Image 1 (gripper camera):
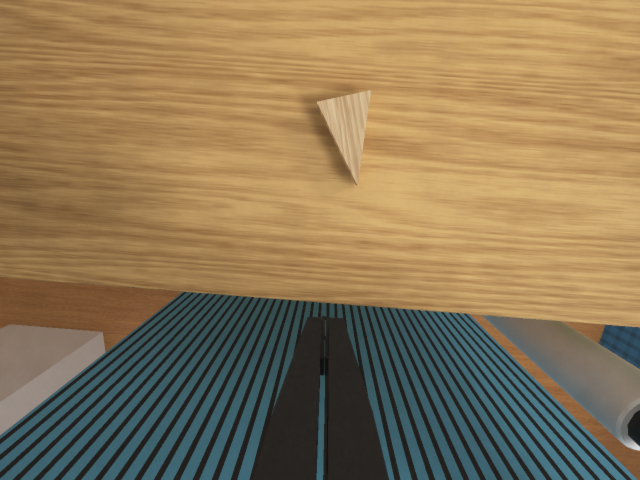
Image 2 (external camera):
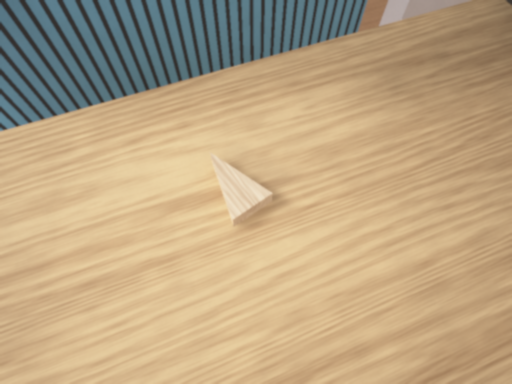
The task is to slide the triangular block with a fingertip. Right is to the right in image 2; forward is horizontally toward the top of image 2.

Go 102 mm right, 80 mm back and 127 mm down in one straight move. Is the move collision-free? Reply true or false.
true
